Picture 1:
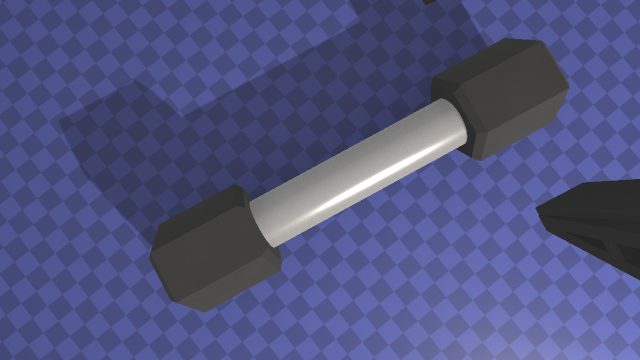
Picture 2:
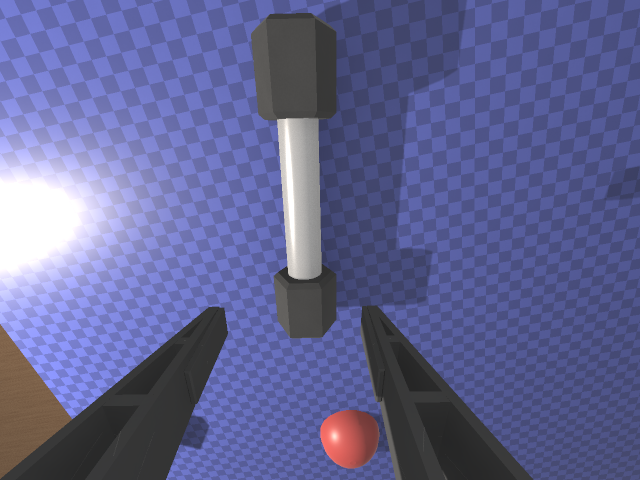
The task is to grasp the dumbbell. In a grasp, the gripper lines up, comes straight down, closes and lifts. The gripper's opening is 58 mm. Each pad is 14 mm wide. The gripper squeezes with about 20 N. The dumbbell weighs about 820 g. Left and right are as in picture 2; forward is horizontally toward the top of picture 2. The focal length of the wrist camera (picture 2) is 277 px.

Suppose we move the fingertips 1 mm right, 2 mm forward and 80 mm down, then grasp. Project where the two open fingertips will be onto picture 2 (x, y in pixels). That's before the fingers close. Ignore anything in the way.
(261, 244) and (344, 244)

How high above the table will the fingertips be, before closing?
17 mm

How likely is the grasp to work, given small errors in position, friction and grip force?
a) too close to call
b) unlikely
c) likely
a

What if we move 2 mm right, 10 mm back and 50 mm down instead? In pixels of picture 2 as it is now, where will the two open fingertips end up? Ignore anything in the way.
(257, 281) and (351, 281)

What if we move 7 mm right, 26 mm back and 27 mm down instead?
(259, 328) and (363, 327)
